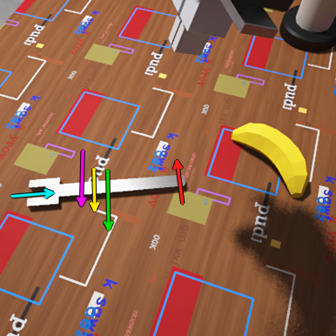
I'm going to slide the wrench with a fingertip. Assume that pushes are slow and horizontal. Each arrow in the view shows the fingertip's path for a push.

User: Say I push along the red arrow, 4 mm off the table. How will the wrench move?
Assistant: It slides, and turns counterclockwise by about 20° (seen from above).
